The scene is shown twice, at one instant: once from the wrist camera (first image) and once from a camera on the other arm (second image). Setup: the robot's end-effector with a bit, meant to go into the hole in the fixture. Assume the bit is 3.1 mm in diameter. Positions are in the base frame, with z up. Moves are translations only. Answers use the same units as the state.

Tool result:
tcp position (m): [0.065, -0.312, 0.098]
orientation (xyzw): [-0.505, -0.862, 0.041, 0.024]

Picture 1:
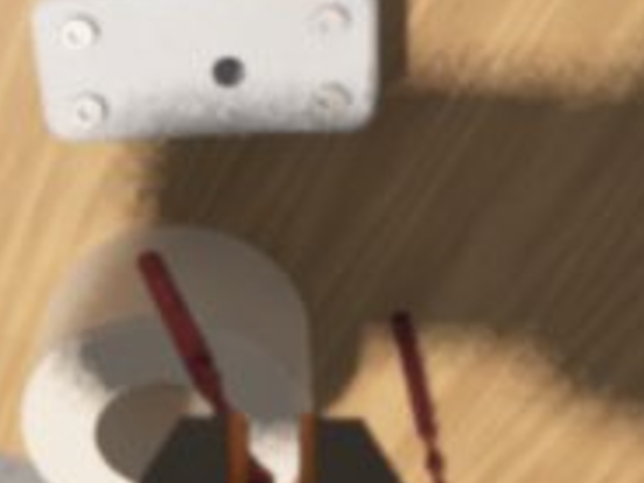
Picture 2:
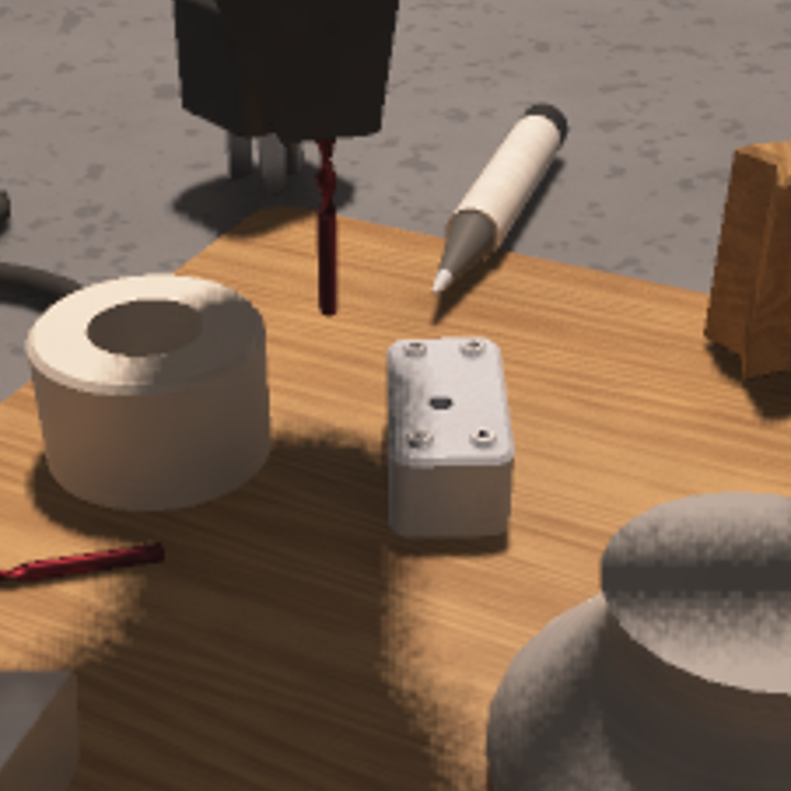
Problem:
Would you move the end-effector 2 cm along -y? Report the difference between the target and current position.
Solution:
[0.000, -0.020, 0.000]
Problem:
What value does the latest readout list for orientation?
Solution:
[-0.505, -0.862, 0.041, 0.024]
